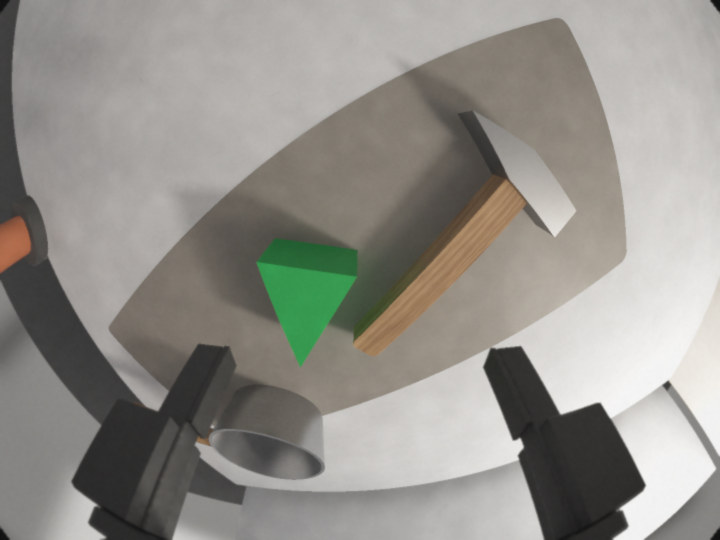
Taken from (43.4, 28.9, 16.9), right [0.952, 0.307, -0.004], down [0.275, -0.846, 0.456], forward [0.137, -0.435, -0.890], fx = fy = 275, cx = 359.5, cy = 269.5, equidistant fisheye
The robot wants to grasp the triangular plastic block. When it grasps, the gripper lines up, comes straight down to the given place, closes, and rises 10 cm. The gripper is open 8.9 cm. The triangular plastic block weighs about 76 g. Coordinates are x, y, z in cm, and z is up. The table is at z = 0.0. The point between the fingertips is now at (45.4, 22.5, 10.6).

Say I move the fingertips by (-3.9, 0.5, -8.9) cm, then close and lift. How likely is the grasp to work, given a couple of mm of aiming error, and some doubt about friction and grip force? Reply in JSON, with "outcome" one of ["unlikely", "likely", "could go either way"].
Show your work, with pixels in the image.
Open fingertips: (232, 230) and (376, 228)
Their height above the table: 1.7 cm
Way in: clear.
Between the pads: nothing. They close 0.7 cm to the side of it.
Answer: {"outcome": "unlikely"}

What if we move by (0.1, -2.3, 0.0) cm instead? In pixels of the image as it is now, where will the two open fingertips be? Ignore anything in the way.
(236, 392) and (456, 396)

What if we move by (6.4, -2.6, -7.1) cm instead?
(373, 329) and (501, 325)
